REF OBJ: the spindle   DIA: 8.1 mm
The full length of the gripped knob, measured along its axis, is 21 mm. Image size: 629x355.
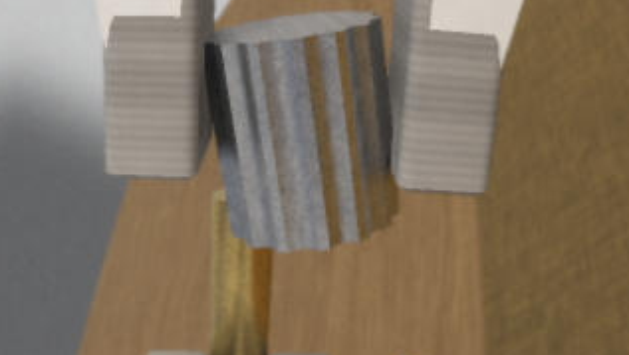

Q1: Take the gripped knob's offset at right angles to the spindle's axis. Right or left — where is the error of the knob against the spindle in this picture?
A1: Right
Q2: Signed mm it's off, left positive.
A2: -8.4 mm
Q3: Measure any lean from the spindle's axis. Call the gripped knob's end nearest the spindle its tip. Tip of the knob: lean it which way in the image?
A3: Left
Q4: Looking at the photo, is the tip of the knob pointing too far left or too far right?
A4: It's pointing too far right.
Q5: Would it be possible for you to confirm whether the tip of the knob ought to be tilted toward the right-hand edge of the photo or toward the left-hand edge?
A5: It ought to be tilted toward the left-hand edge.
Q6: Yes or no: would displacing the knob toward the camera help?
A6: No
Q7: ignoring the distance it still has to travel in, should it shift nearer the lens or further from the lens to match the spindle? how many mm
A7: further from the lens, 18.4 mm
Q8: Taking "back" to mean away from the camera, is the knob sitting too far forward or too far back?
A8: too far forward
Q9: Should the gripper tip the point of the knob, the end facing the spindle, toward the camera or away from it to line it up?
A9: Toward the camera
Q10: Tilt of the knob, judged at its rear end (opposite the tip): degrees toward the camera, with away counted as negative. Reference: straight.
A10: 5°
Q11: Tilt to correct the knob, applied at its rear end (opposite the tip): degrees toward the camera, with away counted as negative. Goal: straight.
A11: -5°
